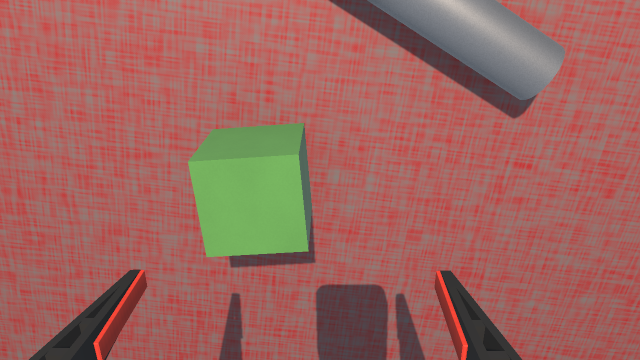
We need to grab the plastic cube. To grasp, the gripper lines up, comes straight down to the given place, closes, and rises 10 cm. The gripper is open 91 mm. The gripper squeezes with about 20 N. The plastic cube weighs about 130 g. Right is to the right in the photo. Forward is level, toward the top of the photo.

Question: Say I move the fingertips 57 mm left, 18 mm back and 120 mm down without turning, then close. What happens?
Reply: A finger hits the plastic cube on the way in.

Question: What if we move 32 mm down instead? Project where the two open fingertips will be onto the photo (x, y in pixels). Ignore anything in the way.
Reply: (176, 228) and (417, 229)

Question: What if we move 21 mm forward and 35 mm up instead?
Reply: (80, 288) and (474, 289)

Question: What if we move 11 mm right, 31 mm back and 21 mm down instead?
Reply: (206, 315) and (446, 316)

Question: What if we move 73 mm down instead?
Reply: (202, 185) and (402, 185)

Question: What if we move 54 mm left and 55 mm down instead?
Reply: (64, 202) and (278, 202)

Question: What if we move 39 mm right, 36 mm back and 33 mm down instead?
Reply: (281, 307) and (507, 308)
